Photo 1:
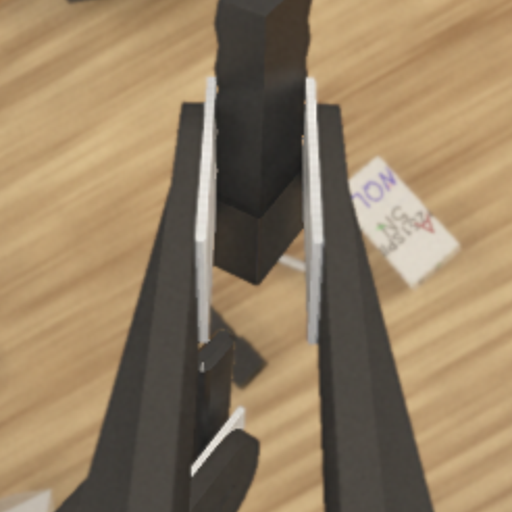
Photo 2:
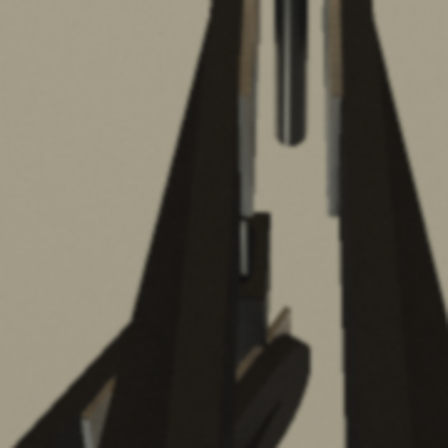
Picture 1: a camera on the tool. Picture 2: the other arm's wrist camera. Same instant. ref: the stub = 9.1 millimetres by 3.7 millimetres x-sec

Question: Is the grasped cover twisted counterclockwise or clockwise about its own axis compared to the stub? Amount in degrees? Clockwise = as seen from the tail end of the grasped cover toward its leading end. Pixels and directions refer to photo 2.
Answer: 1.9° counterclockwise
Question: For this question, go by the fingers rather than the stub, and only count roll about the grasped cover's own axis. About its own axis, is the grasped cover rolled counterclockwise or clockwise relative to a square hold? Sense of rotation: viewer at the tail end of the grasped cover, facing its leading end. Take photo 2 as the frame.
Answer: Clockwise
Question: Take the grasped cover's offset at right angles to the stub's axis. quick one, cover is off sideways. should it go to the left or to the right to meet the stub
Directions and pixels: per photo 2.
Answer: to the right
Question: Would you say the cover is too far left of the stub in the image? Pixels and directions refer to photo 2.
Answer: Yes
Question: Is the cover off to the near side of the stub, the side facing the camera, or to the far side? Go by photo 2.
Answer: near
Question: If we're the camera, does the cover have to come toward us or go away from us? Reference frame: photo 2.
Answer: away from us
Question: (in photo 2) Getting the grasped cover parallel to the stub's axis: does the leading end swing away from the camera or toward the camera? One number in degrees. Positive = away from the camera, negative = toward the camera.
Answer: -4.6
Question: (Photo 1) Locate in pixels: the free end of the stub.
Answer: [213, 345]
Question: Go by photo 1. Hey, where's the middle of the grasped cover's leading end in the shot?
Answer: [257, 243]
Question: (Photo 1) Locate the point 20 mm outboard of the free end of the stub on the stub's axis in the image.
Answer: [219, 245]
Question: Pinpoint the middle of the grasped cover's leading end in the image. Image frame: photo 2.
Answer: [237, 251]
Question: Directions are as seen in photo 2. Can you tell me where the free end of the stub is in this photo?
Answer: [290, 119]
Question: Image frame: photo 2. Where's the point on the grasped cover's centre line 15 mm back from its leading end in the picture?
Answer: [238, 325]
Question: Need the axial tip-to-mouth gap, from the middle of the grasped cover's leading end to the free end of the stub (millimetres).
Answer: 25
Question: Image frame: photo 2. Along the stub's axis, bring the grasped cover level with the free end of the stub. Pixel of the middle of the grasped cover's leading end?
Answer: [232, 126]
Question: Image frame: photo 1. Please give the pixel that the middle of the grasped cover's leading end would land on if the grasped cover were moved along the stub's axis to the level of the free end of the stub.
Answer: [247, 371]
